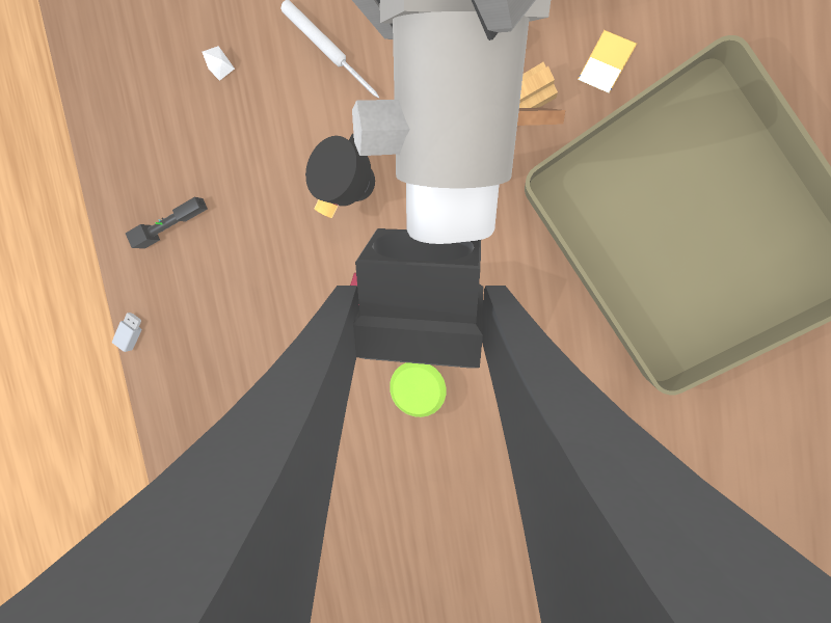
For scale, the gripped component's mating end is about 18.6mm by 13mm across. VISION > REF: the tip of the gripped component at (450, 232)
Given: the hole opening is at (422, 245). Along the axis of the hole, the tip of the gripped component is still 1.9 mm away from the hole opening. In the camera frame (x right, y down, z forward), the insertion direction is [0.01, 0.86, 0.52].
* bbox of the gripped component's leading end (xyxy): [409, 222, 492, 243]
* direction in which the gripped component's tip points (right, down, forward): [0.00, 0.87, 0.50]
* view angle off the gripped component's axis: 71°
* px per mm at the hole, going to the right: 4.8
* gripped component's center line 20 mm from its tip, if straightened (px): (454, 128)
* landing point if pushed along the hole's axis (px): (450, 240)

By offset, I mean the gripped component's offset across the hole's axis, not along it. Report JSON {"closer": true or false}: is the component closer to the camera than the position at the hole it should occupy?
{"closer": false}

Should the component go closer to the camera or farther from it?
Closer

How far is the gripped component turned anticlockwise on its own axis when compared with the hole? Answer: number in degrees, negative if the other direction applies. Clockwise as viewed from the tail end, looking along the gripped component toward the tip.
25

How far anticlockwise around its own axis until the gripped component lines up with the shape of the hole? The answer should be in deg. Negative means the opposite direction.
-25

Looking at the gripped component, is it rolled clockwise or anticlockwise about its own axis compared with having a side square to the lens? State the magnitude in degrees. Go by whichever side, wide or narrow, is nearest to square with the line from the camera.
22° anticlockwise
